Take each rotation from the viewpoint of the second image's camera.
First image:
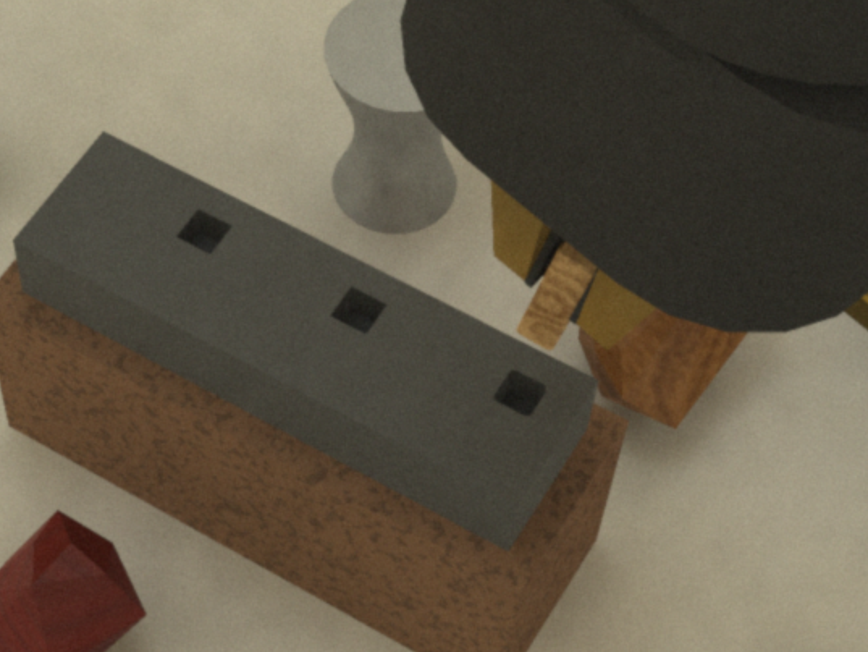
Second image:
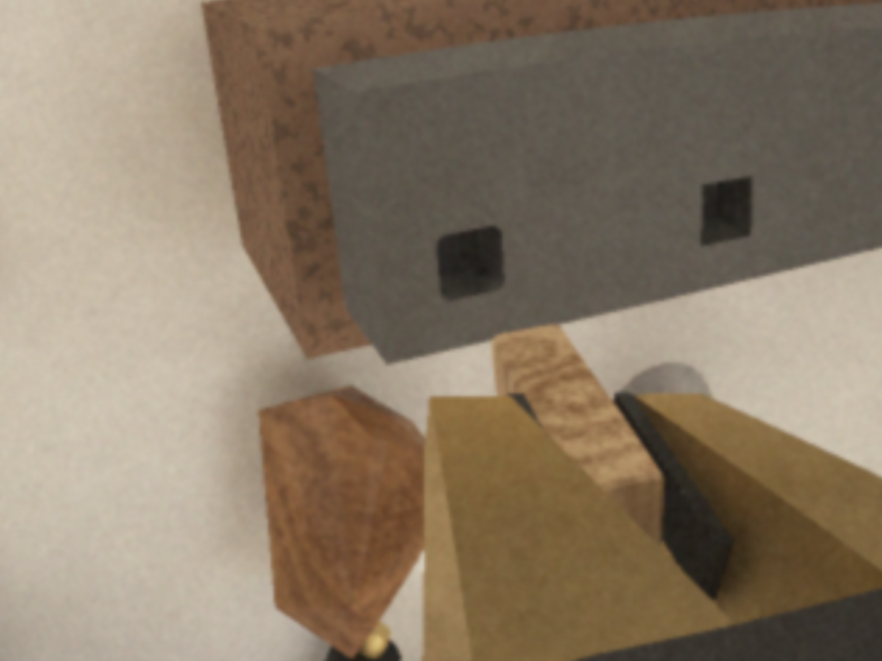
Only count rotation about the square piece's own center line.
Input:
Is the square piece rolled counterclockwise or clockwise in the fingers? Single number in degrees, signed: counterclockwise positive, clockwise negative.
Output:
12
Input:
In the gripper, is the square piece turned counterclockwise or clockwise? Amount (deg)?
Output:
Counterclockwise, 12°
